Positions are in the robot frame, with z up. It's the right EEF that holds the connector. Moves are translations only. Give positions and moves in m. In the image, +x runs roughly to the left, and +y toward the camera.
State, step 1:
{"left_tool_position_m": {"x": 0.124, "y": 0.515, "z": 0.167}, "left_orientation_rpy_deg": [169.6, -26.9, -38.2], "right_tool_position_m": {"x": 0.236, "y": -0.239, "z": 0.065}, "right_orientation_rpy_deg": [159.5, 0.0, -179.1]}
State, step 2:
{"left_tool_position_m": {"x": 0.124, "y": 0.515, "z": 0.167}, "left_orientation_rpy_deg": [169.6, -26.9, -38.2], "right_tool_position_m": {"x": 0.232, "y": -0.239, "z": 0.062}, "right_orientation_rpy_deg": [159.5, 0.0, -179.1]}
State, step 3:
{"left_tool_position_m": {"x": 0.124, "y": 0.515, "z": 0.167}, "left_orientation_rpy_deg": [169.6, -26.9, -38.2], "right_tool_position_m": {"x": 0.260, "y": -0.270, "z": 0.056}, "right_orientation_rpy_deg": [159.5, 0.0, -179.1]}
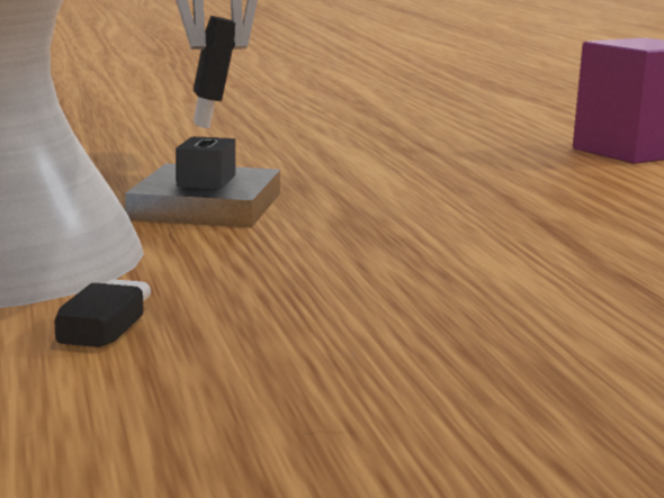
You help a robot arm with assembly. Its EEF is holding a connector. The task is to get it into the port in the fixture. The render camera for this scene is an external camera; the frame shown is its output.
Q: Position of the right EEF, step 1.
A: {"x": 0.236, "y": -0.239, "z": 0.065}
